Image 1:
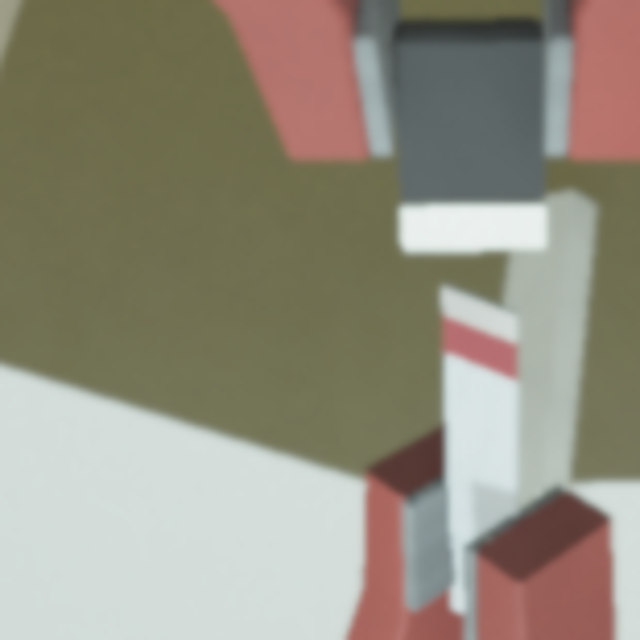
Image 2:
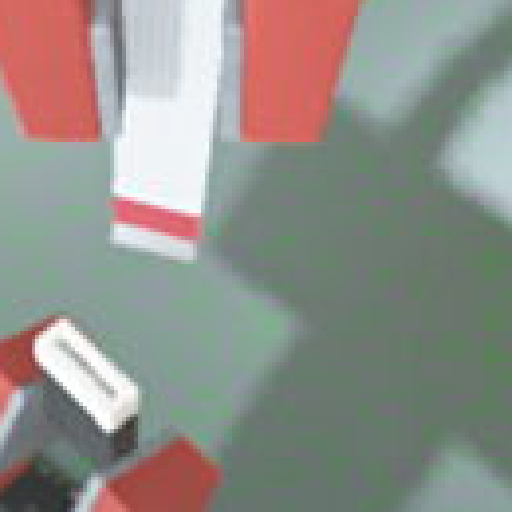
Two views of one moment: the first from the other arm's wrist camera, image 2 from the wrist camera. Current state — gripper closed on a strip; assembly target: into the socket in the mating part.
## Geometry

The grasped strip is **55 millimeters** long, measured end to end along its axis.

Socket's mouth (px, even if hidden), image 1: (475, 236)
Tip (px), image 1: (479, 299)
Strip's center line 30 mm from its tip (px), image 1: (482, 488)
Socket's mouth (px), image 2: (86, 365)
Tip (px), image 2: (153, 249)
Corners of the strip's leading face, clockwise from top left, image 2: (114, 237), (194, 257), (193, 261), (113, 240)
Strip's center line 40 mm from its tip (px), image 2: (171, 28)
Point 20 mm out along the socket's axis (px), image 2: (81, 285)
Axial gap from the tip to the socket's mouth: 16.2 mm
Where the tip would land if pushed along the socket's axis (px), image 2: (152, 314)
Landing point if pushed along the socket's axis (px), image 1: (475, 180)

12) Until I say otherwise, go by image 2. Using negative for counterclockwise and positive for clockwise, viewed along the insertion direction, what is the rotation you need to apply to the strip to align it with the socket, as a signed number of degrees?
+31°

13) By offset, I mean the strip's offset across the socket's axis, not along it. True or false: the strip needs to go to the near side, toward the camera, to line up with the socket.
True

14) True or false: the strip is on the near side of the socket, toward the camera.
False

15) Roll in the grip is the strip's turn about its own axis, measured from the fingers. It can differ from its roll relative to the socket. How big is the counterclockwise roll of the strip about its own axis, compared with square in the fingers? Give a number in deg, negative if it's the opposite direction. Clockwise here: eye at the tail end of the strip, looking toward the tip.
-14

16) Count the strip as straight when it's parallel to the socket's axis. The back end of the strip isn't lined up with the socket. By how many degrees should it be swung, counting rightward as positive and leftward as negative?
-2°

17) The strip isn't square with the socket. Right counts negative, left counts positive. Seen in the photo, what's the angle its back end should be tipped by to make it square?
2°
